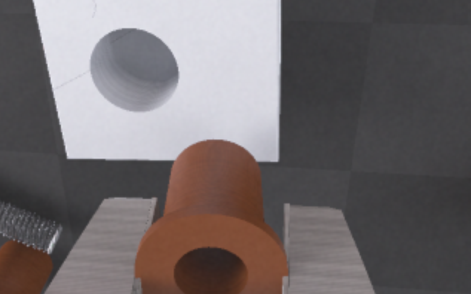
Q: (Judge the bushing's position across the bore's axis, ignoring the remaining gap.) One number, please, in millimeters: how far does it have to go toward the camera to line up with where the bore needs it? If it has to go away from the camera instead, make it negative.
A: +9 mm
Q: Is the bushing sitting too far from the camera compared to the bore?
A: Yes
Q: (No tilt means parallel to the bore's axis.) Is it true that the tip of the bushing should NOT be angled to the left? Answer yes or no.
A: yes
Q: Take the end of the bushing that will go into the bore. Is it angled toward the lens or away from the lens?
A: Away from the lens
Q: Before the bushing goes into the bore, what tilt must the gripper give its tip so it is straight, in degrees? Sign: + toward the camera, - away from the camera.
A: +2°
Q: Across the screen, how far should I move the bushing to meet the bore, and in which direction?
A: 18 mm to the left
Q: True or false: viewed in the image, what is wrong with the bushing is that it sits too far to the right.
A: True
